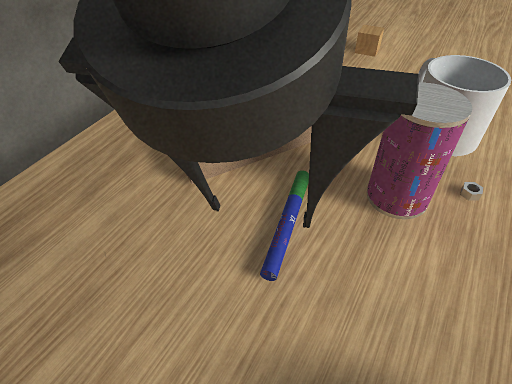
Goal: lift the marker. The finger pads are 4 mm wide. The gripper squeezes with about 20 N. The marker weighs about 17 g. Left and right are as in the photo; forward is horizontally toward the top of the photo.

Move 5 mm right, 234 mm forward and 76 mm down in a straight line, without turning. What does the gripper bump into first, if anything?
Nothing
